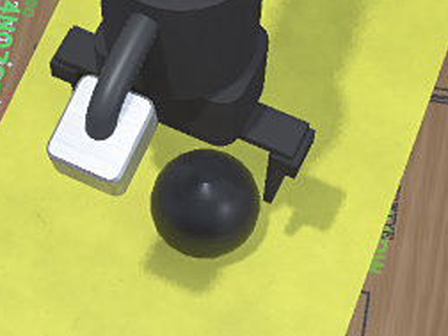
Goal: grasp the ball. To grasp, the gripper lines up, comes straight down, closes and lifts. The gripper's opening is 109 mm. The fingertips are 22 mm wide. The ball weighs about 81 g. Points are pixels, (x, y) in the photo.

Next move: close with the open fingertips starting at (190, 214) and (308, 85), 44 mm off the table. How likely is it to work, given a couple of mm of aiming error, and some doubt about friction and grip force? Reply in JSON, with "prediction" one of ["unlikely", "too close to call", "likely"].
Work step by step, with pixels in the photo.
Way in: a finger hits the ball at (185, 202).
Answer: {"prediction": "unlikely"}
